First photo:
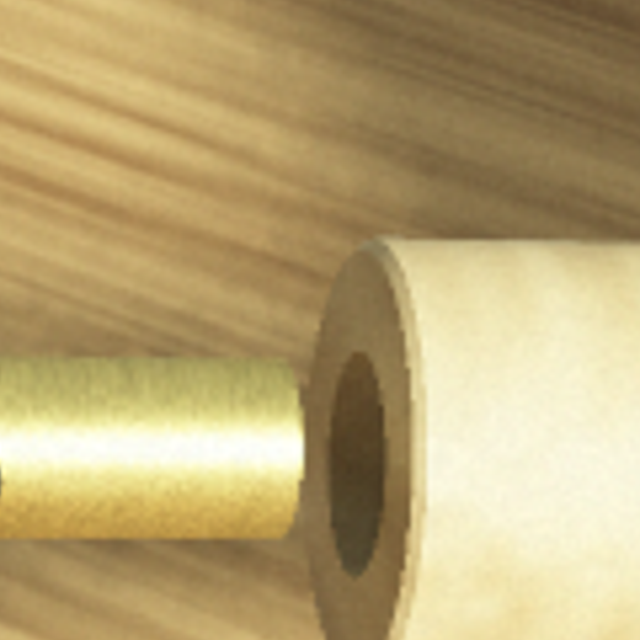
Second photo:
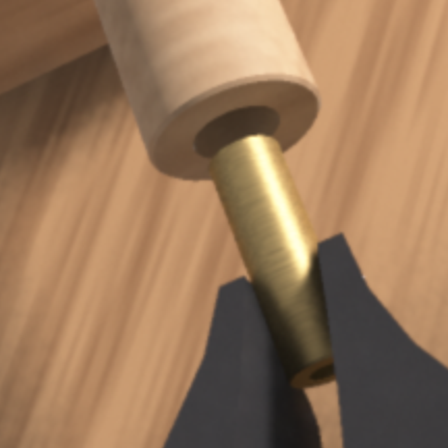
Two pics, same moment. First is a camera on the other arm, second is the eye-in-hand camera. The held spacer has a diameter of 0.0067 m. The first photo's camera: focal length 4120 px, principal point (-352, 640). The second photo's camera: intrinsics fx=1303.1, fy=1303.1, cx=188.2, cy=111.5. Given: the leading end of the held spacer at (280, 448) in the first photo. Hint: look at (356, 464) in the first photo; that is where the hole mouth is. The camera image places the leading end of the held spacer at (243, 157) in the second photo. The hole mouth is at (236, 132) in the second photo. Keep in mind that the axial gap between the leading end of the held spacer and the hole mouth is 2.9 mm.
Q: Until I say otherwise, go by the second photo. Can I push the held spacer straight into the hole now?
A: Yes. It's lined up and straight, so guide it straight in.
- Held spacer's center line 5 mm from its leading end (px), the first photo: (145, 447)
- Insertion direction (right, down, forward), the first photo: [1.00, 0.01, 0.08]
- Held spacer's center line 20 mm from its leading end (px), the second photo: (323, 360)
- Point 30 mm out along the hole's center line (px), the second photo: (358, 442)
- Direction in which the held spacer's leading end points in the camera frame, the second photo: [-0.30, -0.81, 0.50]
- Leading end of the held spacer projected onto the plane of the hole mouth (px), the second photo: (233, 131)
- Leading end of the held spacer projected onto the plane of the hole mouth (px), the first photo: (357, 449)
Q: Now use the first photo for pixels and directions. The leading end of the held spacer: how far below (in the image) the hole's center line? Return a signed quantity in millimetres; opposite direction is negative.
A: -1
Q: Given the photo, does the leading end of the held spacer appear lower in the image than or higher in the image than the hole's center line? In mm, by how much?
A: Higher, 1 mm
